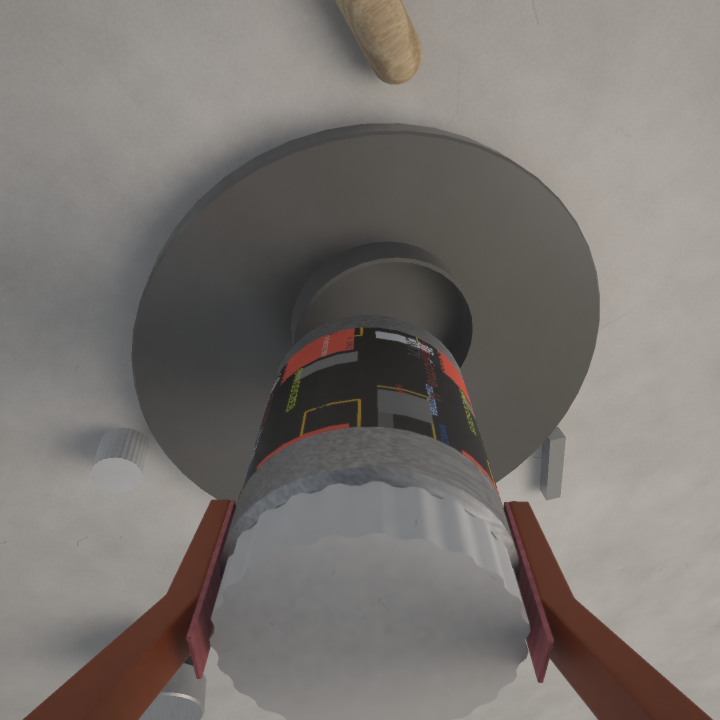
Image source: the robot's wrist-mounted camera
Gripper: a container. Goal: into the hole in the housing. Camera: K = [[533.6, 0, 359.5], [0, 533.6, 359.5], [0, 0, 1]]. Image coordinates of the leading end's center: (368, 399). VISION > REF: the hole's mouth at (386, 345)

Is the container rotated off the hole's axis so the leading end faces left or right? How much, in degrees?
8 deg right

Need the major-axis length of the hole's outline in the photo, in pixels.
178

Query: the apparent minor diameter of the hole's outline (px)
147

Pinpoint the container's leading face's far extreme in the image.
(391, 466)

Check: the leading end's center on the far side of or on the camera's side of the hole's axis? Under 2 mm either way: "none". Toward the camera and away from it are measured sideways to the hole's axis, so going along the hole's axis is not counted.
Far side

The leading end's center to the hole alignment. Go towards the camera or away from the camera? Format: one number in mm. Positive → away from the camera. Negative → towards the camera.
-3

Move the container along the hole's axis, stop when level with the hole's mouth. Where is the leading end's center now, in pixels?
(358, 362)

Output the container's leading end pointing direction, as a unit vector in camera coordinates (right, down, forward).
[0.01, -0.47, 0.88]

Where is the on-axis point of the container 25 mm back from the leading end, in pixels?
(368, 447)

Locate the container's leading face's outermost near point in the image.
(343, 321)

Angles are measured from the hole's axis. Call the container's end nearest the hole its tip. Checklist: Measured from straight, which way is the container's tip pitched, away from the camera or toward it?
The tip is pitched 8° away from the camera.

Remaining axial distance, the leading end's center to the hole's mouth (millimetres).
21 mm

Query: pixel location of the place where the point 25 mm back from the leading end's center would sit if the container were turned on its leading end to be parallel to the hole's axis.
(384, 453)

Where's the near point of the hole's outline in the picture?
(362, 267)
